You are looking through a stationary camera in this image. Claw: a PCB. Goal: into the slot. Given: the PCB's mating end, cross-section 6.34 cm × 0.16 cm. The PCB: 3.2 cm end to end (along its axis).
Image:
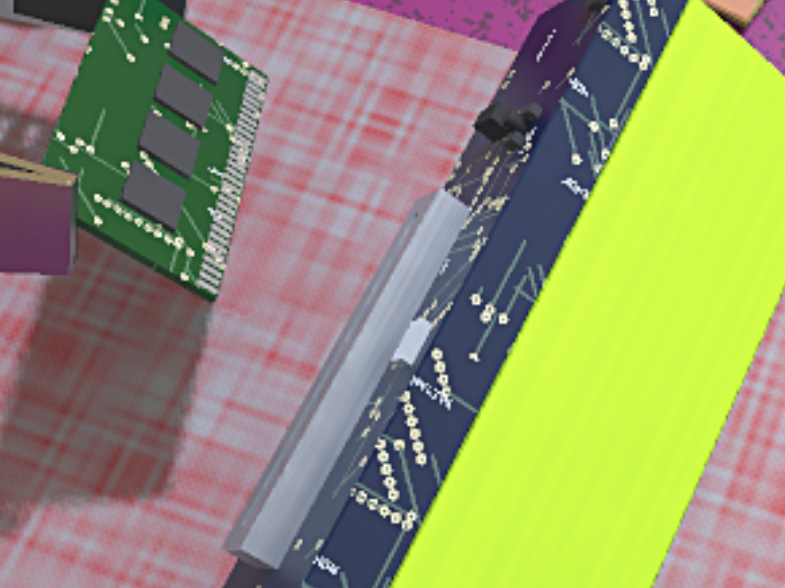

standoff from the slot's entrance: 25.9 mm

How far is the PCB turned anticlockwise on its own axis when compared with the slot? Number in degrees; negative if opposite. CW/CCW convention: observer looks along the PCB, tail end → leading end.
33

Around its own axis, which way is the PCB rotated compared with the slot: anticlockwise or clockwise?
anticlockwise

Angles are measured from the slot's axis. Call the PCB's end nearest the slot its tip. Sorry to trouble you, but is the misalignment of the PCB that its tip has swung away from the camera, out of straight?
Yes
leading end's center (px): (243, 181)
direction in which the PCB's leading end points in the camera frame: [0.72, 0.46, 0.53]

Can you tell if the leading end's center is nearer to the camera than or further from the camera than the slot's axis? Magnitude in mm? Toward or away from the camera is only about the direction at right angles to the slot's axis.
further, 21.9 mm

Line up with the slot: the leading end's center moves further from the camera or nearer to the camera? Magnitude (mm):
nearer, 21.9 mm
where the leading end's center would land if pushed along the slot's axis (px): (362, 263)
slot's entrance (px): (333, 362)
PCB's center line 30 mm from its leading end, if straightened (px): (91, 76)
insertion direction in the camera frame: [0.73, 0.52, 0.44]

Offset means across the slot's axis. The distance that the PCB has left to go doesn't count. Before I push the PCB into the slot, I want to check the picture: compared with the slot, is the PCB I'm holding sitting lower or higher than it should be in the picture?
higher

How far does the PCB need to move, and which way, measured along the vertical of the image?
17.3 mm toward the bottom
